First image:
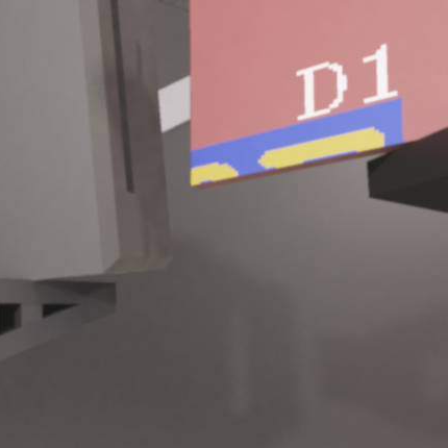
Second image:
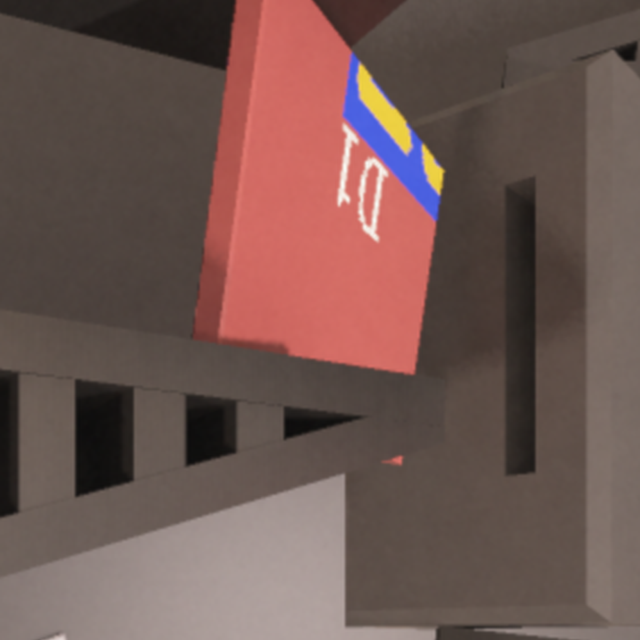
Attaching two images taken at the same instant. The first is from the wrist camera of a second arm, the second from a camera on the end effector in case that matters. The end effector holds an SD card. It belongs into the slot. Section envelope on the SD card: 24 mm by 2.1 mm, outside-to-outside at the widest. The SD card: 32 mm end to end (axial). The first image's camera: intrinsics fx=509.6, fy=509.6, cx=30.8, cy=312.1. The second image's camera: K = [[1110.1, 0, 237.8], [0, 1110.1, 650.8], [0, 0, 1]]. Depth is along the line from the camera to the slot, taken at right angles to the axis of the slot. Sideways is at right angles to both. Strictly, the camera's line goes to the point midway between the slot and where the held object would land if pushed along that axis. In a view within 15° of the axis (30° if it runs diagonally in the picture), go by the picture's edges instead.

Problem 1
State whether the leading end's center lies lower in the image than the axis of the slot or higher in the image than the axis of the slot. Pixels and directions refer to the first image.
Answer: lower

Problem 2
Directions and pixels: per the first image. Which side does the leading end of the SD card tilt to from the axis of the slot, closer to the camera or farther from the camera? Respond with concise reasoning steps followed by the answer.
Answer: If it were straight, the SD card would be seen about 81° from end-on
It's seen about 68° from end-on
Its tail end leans 81 - 68 = 13° closer to the camera, so its leading end points farther from the camera
Answer: farther

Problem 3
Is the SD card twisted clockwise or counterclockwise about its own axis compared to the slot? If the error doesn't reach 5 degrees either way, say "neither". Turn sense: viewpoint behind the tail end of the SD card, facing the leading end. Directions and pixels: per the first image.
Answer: clockwise

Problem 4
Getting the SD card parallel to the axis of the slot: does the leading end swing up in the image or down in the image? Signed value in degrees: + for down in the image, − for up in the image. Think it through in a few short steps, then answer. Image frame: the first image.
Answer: Leading end at (193, 88)
20 mm back along its center line: (398, 19)
If it were straight, that would be at (398, 33)
The difference has a component of 14.3 px up in the image
At about 11.36 px/mm, that's 14.3 / 11.36 = 1.3 mm
Its tail end leans asin(1.3 / 20) = 4° that way, so its leading end points down in the image
Answer: -4

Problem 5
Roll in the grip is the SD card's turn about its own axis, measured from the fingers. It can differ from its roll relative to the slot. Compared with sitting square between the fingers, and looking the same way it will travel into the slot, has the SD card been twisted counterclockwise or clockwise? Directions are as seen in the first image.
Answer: clockwise

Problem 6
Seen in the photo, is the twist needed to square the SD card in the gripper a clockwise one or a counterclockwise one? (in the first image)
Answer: It's a counterclockwise twist.

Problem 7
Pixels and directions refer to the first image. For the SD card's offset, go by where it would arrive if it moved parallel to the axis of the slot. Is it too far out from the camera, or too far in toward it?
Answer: Too far out from the camera, 6.0 mm.

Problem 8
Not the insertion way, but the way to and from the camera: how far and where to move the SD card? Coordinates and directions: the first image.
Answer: 6.0 mm closer to the camera
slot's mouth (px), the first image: (121, 84)
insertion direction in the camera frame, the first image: [-0.87, 0.06, 0.49]
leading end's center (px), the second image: (410, 319)
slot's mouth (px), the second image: (519, 327)
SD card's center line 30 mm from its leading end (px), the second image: (244, 180)
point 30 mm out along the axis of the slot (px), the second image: (303, 222)
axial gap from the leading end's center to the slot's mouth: 6.7 mm
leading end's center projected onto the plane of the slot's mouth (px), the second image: (451, 336)
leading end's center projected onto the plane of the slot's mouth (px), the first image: (138, 102)

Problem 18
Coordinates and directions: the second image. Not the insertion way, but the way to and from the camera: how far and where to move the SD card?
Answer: 5.8 mm closer to the camera

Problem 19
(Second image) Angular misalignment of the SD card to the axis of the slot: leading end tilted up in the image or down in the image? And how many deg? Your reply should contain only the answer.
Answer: down, 7 degrees

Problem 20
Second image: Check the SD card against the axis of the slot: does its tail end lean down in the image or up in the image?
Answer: up
